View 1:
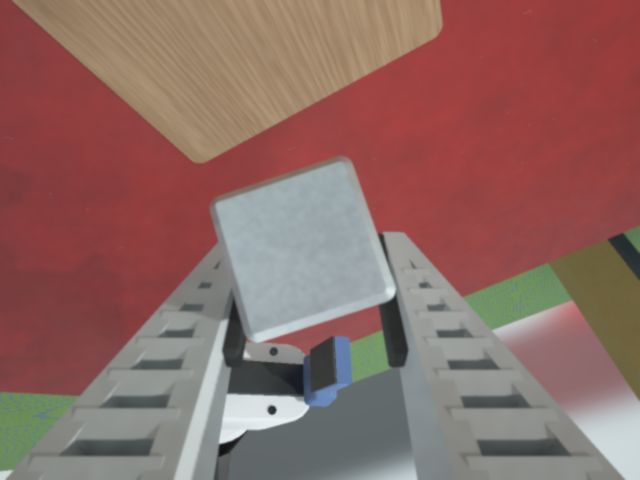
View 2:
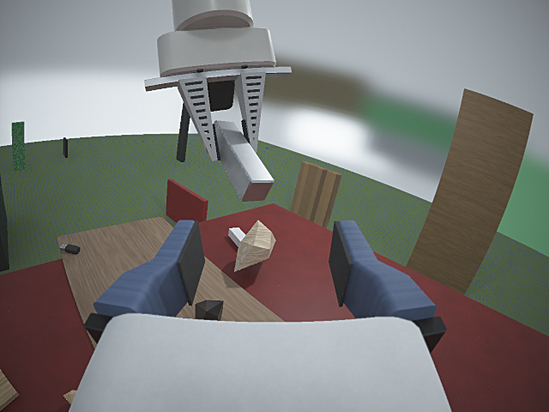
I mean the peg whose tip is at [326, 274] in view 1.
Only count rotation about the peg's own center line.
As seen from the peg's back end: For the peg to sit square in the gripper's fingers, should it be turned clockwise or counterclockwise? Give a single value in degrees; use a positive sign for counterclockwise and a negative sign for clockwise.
-18

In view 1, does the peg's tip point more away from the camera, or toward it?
away

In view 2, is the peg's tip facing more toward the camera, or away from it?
toward
